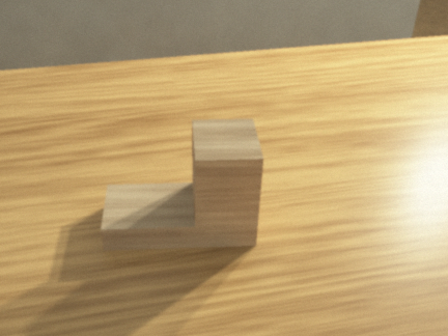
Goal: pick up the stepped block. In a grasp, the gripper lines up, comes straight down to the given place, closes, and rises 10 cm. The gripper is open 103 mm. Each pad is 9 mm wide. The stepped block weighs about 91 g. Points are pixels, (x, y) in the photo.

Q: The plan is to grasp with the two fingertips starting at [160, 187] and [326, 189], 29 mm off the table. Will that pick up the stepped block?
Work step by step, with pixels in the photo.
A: Way in: clear.
The fingers overlap it by 36 mm from their tips.
Width at the pads: 37 mm
Once gripped, the pads press on it head-on.
Weight: about 91 g
Center of mass: [203, 192], 14 mm horizontally from the middle of where it's gripped
The pads can hold that.
Answer: Yes.
